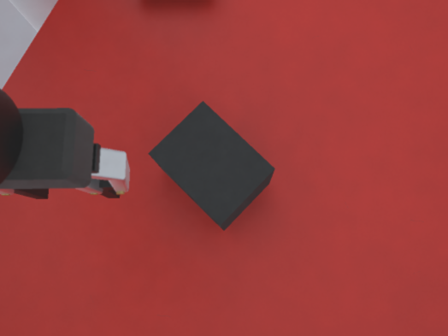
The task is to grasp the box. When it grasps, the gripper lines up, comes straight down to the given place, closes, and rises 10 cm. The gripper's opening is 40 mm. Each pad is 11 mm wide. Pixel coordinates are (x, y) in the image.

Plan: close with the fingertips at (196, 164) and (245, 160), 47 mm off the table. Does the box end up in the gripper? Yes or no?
No
